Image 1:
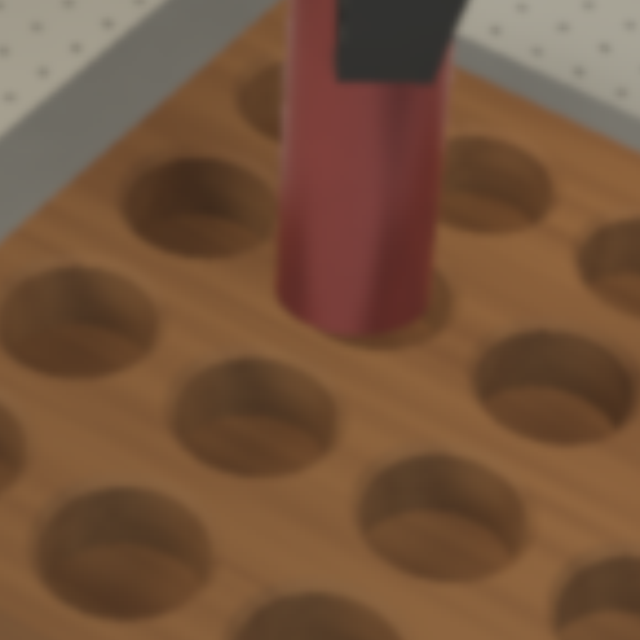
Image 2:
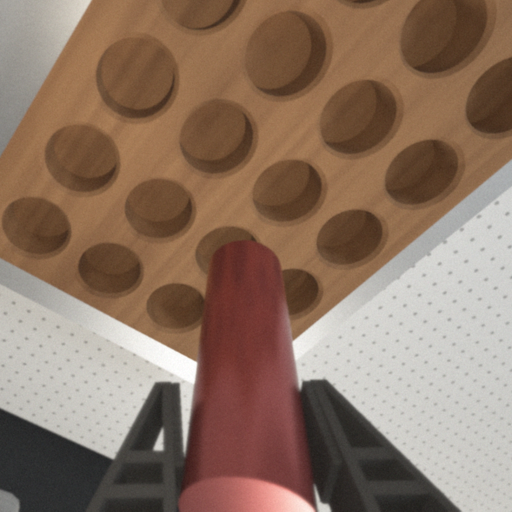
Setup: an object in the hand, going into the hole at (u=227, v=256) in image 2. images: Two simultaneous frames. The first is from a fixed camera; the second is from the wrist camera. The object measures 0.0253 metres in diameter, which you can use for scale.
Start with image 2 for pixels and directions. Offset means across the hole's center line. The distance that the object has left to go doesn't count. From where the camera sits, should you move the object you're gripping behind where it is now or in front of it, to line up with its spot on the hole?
Behind
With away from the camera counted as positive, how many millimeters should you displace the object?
12.9 mm
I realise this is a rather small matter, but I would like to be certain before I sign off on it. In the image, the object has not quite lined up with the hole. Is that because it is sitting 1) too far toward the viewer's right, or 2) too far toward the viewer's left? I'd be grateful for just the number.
1
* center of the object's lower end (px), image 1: (352, 291)
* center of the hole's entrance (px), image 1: (256, 409)
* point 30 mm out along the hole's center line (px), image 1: (267, 283)
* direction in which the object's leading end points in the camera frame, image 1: [-0.07, 0.81, 0.58]
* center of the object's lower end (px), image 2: (244, 270)
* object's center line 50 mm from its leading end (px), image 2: (245, 396)
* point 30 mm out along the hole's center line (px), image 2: (240, 302)
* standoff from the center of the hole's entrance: 28.8 mm
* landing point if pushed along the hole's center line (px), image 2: (230, 228)
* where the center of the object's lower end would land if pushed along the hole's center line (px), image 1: (337, 412)
